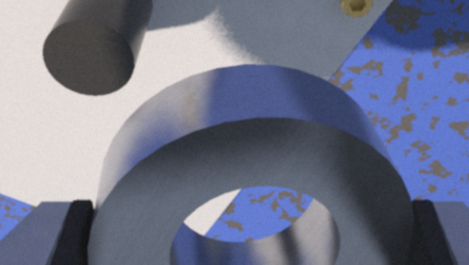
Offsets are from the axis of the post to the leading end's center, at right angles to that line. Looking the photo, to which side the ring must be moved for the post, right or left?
Left
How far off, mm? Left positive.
-23.4 mm
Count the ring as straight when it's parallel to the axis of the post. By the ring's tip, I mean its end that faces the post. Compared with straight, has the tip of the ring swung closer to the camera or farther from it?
farther
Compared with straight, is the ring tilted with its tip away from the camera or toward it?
It's tilted with its tip away from the camera.
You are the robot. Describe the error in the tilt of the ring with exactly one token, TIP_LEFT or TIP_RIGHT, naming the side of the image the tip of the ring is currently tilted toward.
TIP_LEFT
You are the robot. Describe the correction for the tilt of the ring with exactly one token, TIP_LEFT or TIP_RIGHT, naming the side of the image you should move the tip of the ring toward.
TIP_RIGHT
